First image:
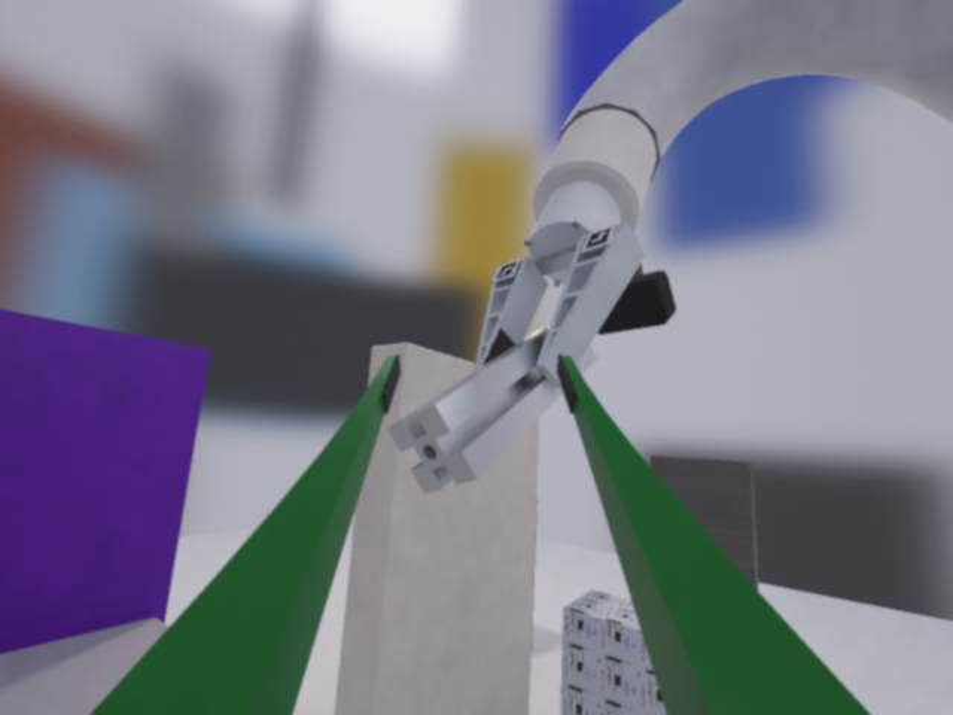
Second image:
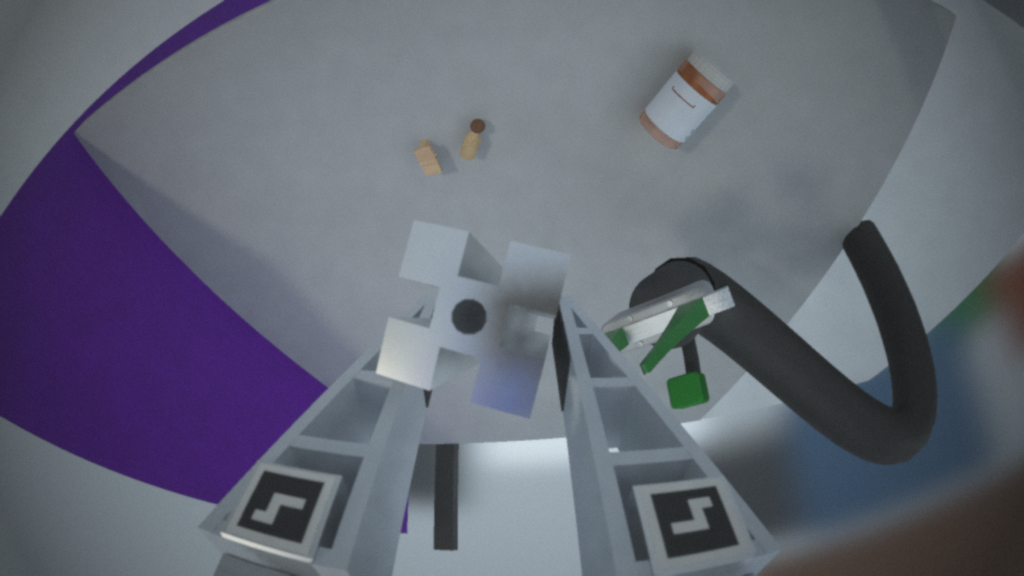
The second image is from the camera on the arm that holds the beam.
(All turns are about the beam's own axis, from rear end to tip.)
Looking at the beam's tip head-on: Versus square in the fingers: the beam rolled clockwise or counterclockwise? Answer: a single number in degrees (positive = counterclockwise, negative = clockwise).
+13
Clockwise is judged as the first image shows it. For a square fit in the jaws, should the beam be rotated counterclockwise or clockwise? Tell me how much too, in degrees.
Clockwise, 13 deg
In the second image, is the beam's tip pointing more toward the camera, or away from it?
Away
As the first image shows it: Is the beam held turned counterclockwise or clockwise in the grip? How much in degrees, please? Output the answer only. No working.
Counterclockwise, 13 deg
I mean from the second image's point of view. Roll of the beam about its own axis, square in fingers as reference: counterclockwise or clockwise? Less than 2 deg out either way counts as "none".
Clockwise
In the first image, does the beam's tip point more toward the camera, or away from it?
Toward
